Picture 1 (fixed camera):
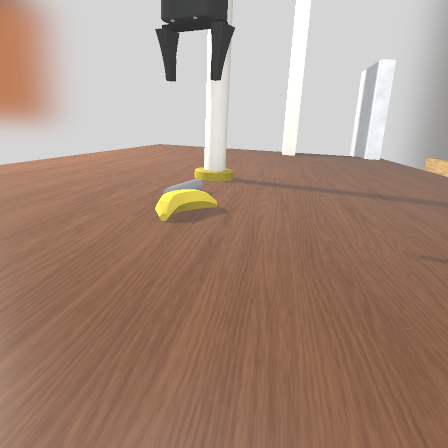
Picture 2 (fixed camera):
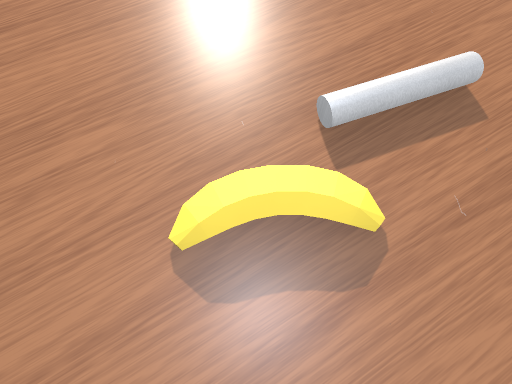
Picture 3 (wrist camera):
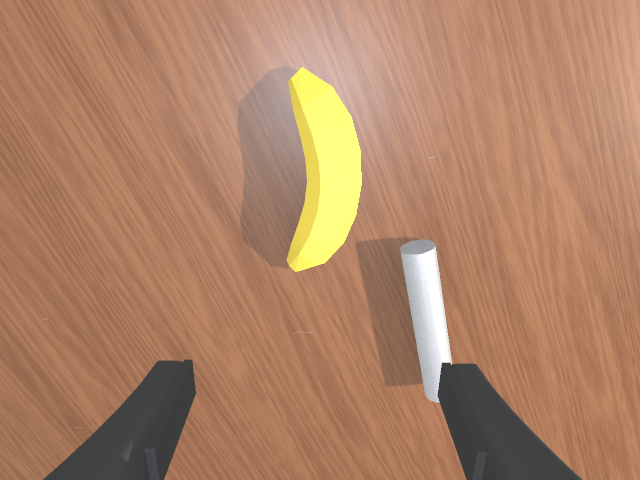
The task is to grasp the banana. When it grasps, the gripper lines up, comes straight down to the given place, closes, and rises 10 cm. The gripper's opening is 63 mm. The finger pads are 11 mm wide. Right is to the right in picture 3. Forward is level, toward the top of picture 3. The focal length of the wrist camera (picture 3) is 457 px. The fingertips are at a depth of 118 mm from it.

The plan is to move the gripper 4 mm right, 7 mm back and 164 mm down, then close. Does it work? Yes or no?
Yes

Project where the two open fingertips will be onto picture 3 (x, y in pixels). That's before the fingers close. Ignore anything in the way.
(273, 207) and (378, 208)

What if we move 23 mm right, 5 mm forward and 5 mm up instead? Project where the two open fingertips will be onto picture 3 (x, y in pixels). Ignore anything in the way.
(281, 371) and (540, 374)

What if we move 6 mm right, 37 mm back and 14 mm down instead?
(237, 443) and (435, 445)
